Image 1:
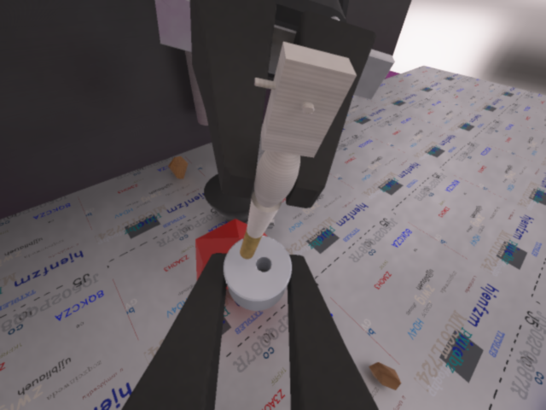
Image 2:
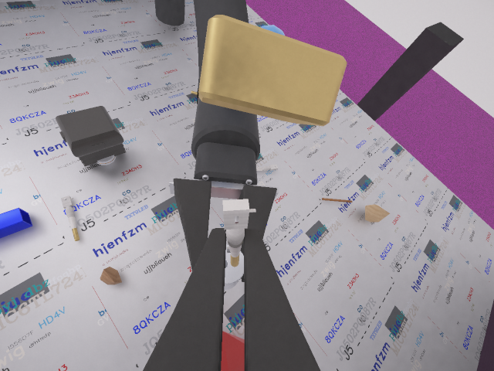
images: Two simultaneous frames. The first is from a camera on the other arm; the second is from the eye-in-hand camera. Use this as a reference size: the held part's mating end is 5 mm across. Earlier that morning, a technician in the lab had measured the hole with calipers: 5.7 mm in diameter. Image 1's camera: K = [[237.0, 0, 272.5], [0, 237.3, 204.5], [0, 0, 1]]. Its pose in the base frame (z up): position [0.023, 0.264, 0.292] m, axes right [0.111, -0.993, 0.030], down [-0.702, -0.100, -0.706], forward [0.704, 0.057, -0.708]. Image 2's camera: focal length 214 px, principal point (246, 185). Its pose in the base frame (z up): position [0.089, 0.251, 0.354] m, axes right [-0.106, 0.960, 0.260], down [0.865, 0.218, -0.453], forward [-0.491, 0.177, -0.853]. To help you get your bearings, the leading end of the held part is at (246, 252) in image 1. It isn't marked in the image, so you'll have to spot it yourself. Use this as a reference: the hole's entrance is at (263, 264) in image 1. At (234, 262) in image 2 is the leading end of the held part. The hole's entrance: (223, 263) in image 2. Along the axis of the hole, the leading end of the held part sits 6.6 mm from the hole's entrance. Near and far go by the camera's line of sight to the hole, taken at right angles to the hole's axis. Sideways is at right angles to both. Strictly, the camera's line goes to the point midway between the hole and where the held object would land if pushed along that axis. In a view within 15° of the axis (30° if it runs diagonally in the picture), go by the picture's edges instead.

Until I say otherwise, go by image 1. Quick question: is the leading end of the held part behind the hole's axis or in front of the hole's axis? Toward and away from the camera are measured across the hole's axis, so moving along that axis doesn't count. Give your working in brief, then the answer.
Image 1: leading end at (246, 252), hole at (263, 264)
Image 2: leading end at (234, 262), hole at (223, 263)
Let g be the gap along the axis, d the offset away from image 1's camera, and s the offset to the right in image 1
s ≈ -6.0 mm
In image 1 it looks 3.3 mm out along the axis: 0.36 g + 0.93 d + 0.09 s = 3.3
In image 2 it looks 3.0 mm out along the axis: 0.33 g - 0.87 d - 0.38 s = 3.0
Solving: g = 6.5 mm, d = 1.6 mm
=> behind
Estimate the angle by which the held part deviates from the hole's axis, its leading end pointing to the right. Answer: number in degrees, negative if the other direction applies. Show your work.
Leading end at (246, 252)
50 mm back along its center line: (289, 138)
If it were straight, that would be at (240, 131)
The difference has a component of 49.5 px to the right
At about 5.85 px/mm, that's 49.5 / 5.85 = 8.5 mm
Its back end leans asin(8.5 / 50) = 10° that way, so its leading end points to the left
=> -10
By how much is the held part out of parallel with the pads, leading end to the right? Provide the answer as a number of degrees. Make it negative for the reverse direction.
0
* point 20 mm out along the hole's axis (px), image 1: (266, 239)
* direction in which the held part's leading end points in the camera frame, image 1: [-0.24, 0.55, 0.80]
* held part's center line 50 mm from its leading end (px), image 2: (235, 222)
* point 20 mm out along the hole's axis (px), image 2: (228, 251)
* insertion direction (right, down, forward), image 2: [-0.22, 0.60, 0.77]
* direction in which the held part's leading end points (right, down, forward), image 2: [-0.05, 0.61, 0.79]
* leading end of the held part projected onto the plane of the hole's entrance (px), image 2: (232, 266)
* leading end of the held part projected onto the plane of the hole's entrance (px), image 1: (247, 259)
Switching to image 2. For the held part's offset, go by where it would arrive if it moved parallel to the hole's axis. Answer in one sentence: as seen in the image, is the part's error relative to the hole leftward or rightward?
Its error is rightward.
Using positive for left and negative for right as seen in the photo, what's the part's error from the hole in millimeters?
-6.0 mm
